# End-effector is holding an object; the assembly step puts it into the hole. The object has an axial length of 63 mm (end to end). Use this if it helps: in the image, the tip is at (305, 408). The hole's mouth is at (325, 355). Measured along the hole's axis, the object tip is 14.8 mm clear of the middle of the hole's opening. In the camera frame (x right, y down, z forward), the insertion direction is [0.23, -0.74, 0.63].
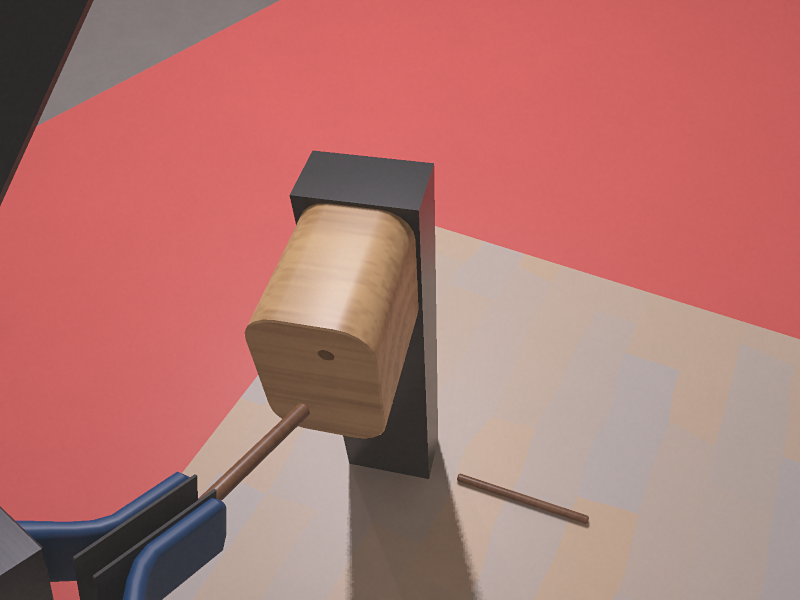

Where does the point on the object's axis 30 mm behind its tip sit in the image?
(224, 485)

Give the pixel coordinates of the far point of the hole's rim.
(324, 360)

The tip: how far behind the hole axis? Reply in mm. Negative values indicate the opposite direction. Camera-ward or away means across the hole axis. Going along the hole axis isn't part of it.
4.1

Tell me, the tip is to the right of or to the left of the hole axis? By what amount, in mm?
Left, 0.2 mm

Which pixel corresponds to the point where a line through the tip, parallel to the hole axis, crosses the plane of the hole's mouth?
(322, 363)

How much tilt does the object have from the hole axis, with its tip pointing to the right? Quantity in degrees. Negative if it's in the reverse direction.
22

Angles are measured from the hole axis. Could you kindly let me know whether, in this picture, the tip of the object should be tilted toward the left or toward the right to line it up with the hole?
The tip should be tilted toward the left.

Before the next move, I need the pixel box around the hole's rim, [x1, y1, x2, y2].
[317, 350, 334, 360]

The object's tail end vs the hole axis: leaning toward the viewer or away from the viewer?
Toward

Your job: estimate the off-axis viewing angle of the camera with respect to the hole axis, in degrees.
57 degrees
